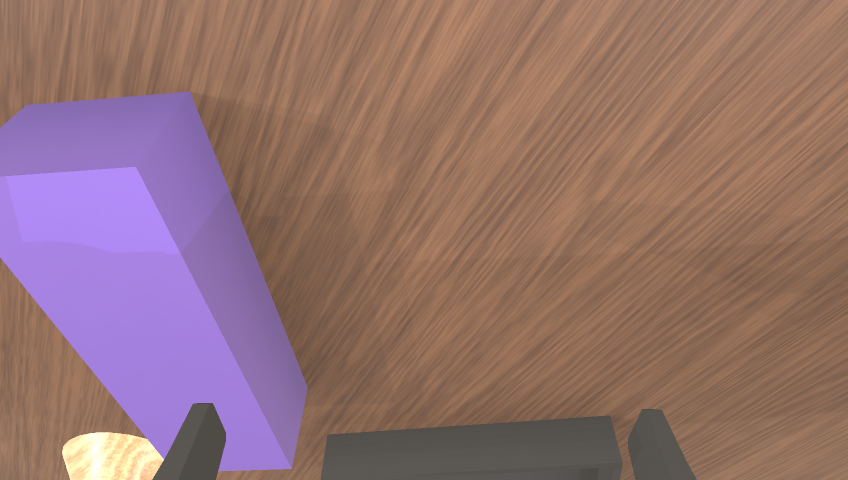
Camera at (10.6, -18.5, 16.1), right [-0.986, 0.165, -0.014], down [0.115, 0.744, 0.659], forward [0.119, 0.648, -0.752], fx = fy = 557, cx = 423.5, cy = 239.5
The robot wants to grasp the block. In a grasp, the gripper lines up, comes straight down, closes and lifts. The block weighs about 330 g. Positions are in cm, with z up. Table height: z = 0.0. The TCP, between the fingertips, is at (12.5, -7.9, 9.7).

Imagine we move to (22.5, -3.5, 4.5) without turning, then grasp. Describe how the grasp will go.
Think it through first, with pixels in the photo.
Open fingertips: (46, 375) and (295, 379)
Their height above the table: 4.5 cm
Way in: clear.
Between the pads: nothing. They close 0.3 cm short of it.
Answer: The fingers miss it, and close on air.

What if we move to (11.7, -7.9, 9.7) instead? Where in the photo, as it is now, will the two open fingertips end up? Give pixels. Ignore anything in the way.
(254, 415) and (673, 421)

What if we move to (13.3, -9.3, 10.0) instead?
(142, 399) and (598, 405)

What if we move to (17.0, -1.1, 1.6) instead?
(238, 340) and (454, 343)

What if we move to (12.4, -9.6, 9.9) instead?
(180, 378) and (645, 385)

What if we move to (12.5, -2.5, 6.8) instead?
(314, 426) and (596, 431)

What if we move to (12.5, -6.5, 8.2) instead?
(258, 396) and (614, 401)
